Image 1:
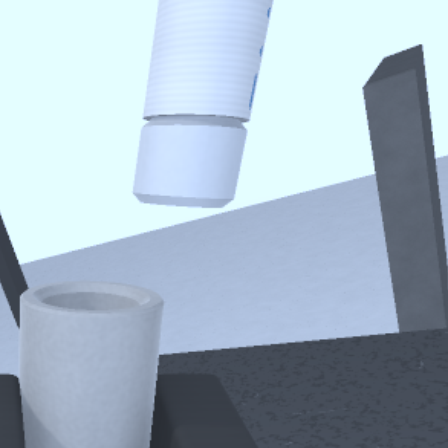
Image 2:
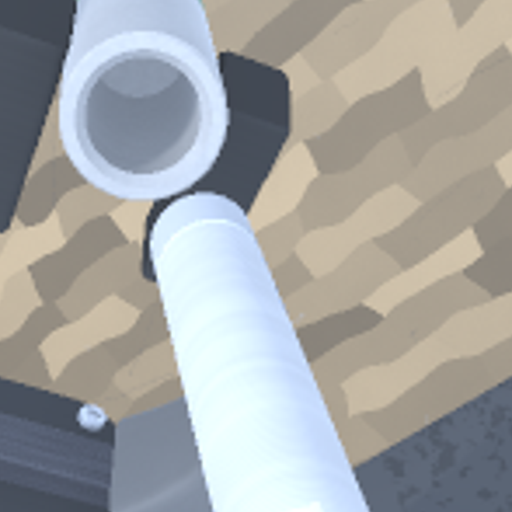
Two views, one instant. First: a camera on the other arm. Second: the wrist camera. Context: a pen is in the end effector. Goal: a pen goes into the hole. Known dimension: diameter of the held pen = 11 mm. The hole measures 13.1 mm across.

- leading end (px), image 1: x=180, y=204
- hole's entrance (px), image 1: x=90, y=295
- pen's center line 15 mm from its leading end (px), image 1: x=205, y=56
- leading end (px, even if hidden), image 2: x=200, y=238
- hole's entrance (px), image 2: x=143, y=120
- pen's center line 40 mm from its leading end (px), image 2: x=264, y=435
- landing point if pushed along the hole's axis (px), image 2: x=193, y=197
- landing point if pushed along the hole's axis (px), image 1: x=169, y=306
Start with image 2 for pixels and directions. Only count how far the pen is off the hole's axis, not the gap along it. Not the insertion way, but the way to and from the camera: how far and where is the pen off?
10 mm too far from the camera
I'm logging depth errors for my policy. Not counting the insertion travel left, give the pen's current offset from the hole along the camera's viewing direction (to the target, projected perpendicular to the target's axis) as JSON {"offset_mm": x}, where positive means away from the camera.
{"offset_mm": 10}
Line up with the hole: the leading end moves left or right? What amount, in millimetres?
left, 5 mm
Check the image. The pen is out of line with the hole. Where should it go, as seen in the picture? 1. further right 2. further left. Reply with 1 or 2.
2
